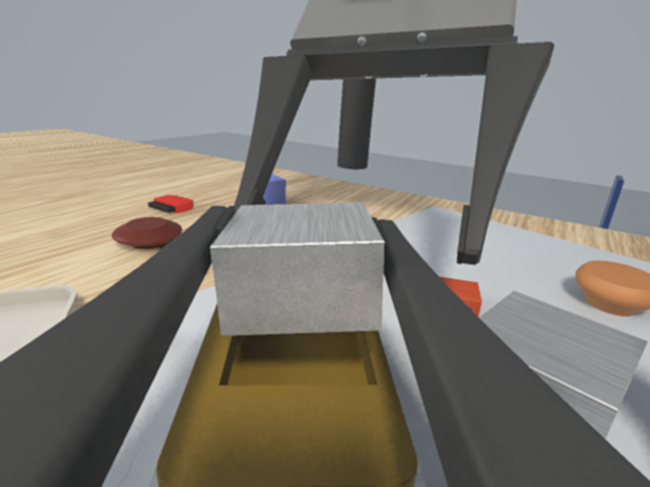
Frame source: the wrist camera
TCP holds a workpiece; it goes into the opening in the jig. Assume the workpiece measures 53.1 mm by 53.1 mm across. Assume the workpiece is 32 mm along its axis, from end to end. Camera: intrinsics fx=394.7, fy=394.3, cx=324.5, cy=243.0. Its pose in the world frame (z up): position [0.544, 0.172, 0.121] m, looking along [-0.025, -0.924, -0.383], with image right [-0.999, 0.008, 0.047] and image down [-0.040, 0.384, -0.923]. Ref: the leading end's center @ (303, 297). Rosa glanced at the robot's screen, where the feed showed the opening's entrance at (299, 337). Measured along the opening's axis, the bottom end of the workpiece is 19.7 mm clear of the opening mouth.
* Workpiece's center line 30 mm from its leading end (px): (300, 224)
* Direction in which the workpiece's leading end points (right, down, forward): [0.02, 0.94, 0.33]
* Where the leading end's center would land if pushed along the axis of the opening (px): (302, 338)
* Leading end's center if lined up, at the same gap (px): (300, 296)
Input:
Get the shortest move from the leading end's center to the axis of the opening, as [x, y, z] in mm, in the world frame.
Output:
[1.3, -0.8, 0.0]
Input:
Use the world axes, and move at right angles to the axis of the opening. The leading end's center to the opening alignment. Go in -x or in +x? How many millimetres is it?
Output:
+x, 1.3 mm
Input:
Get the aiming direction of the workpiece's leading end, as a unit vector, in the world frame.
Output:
[-0.07, 0.06, -1.00]
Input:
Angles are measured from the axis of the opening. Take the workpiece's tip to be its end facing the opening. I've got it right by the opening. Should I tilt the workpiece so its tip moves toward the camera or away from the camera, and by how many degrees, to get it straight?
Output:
Tip away from the camera, 4°
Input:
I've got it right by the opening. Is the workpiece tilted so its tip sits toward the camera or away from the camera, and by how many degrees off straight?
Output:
Tip toward the camera, 4°
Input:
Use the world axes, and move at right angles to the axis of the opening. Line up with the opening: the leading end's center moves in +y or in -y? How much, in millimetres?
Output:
-y, 0.8 mm
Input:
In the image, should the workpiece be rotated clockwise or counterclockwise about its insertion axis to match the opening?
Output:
counterclockwise
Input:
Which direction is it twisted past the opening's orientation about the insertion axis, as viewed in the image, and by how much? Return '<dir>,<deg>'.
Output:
clockwise,2
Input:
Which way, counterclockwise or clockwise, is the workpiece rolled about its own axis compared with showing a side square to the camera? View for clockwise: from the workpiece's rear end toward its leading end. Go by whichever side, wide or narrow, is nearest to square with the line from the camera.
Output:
Clockwise
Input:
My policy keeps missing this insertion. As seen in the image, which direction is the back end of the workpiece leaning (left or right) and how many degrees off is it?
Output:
Left, 4 degrees
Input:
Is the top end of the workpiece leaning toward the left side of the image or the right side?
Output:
Left side
